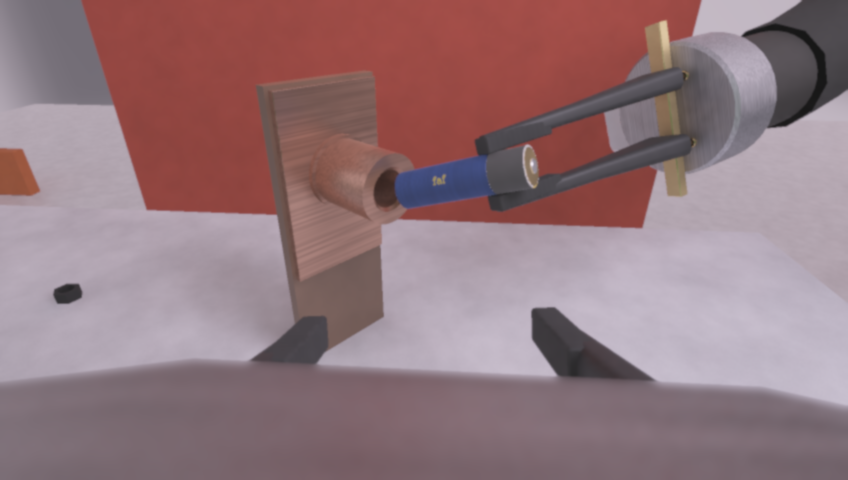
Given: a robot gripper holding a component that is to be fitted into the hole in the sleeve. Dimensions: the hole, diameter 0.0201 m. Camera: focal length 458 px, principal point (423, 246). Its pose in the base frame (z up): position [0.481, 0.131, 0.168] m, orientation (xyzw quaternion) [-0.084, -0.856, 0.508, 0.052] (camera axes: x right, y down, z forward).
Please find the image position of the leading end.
(405, 190)
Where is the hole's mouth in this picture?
(390, 189)
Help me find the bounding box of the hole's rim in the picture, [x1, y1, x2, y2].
[375, 170, 404, 208]
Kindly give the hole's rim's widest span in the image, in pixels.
39
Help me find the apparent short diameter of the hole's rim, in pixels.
27
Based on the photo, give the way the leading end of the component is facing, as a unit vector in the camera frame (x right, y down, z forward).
[-0.84, 0.09, 0.54]
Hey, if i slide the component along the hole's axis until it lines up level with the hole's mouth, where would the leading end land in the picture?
(391, 185)
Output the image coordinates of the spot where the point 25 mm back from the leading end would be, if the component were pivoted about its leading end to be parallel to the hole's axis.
(443, 204)
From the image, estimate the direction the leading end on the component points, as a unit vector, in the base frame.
[0.74, -0.58, -0.34]
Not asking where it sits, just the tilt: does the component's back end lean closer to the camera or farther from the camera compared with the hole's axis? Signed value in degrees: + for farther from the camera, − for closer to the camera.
4
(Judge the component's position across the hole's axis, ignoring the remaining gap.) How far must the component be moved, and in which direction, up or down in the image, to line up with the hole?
2.1 mm down
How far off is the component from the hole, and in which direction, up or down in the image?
2.1 mm up
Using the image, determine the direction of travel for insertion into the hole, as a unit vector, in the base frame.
[0.58, -0.81, 0.00]
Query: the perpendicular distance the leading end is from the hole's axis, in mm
2.1
